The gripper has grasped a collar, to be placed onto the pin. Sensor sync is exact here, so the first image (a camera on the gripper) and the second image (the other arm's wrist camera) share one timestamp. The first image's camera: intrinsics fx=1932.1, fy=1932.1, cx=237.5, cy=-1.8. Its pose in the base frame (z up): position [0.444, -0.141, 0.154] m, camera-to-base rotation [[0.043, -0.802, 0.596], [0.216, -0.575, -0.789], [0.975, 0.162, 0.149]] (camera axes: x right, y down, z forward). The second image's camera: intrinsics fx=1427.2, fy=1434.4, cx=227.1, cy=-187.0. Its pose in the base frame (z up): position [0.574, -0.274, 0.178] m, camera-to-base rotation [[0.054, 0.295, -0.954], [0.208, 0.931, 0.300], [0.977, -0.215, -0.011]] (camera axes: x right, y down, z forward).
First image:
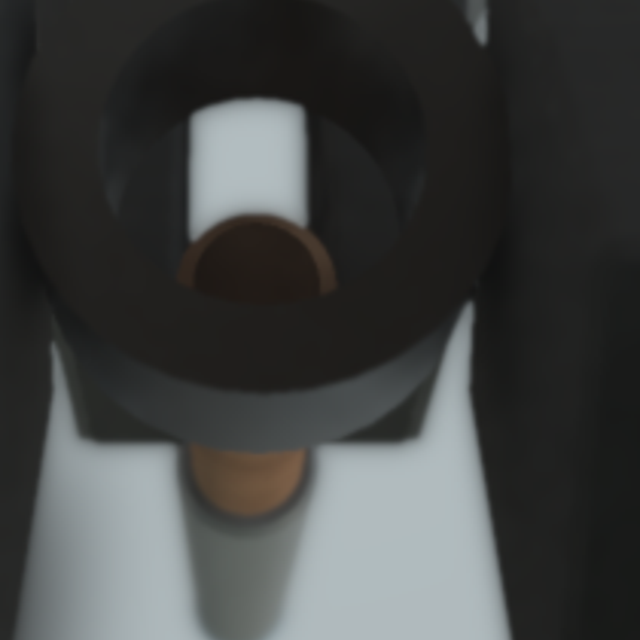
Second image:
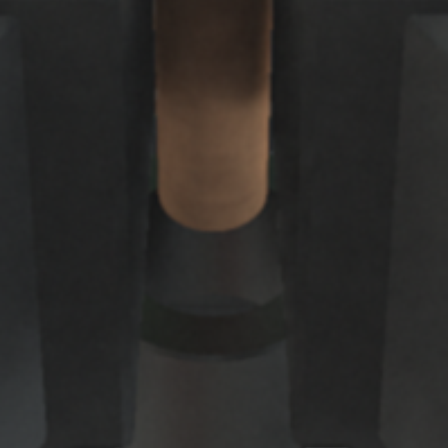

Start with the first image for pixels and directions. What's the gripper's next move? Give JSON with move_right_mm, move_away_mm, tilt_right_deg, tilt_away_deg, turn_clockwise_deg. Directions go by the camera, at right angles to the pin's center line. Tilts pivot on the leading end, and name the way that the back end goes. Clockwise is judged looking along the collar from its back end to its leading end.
{"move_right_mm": 0.1, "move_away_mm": -1.7, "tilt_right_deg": 0, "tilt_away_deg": 0, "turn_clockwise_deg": 0}
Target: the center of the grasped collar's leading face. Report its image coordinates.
(257, 234)
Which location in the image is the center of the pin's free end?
(256, 283)
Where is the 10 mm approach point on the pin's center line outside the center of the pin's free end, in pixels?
(259, 221)
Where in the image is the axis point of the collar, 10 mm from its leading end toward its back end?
(261, 165)
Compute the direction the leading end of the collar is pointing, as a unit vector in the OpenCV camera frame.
[-0.01, 0.39, 0.92]
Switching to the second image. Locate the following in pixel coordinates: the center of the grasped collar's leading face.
(213, 240)
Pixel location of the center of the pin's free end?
(212, 198)
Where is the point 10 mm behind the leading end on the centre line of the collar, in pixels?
(213, 337)
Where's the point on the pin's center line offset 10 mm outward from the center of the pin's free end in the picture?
(212, 297)
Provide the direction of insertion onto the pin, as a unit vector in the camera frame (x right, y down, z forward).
[0.01, -0.86, -0.51]
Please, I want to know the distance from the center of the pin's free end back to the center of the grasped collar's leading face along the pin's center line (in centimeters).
0.23
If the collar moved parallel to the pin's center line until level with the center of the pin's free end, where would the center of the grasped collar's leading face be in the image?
(213, 216)
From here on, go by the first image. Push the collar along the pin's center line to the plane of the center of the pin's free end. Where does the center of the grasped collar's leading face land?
(257, 249)
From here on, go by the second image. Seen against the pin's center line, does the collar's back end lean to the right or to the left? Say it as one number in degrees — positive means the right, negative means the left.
0.1
